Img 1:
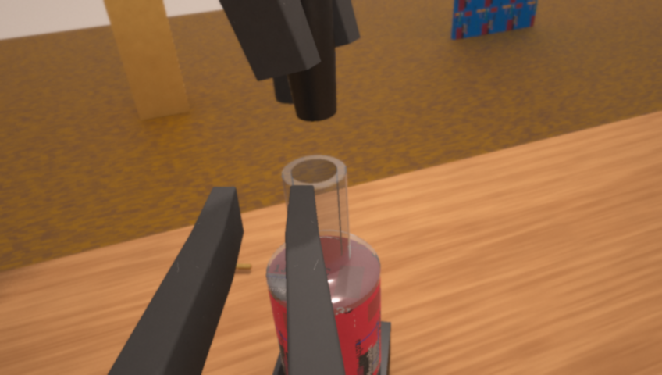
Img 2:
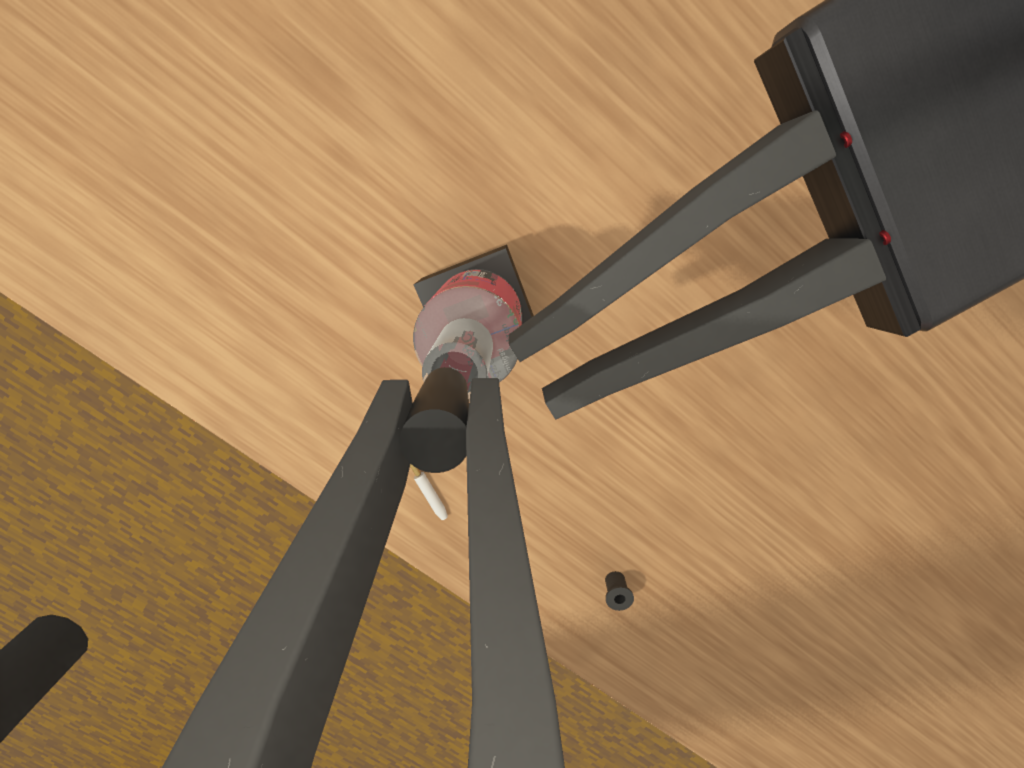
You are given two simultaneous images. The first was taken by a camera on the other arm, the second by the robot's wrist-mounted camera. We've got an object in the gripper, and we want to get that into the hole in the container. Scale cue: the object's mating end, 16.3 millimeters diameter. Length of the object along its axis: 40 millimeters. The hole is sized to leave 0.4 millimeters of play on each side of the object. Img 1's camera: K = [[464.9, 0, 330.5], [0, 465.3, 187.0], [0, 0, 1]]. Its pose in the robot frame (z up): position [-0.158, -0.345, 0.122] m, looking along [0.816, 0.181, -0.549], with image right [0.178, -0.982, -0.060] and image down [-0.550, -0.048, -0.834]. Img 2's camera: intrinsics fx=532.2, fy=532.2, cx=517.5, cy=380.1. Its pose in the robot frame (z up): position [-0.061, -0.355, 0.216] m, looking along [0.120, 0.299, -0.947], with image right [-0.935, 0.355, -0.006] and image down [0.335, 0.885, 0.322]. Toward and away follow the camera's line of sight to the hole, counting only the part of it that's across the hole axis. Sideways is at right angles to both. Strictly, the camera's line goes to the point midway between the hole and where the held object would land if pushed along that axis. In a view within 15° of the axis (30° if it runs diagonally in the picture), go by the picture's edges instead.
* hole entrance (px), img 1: (314, 170)
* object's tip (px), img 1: (316, 111)
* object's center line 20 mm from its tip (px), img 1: (309, 53)
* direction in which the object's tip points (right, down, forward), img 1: [0.10, 0.80, 0.60]
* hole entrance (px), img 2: (454, 374)
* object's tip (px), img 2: (445, 387)
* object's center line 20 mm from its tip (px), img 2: (440, 411)
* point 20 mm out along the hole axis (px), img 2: (447, 393)
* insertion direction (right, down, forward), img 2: [0.01, -0.32, 0.95]
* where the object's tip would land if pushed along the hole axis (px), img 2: (454, 365)
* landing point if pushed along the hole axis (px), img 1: (321, 173)
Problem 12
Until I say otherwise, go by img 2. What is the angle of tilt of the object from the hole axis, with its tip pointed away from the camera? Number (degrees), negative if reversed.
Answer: +2
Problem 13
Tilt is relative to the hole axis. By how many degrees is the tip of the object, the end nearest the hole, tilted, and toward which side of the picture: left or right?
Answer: 4° to the left
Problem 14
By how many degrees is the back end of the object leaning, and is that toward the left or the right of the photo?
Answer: 4°, toward the right.
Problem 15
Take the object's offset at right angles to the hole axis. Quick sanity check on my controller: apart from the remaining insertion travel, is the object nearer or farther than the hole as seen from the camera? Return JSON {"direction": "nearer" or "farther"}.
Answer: {"direction": "nearer"}
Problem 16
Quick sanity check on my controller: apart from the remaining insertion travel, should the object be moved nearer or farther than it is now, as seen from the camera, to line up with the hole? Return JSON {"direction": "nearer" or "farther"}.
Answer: {"direction": "farther"}
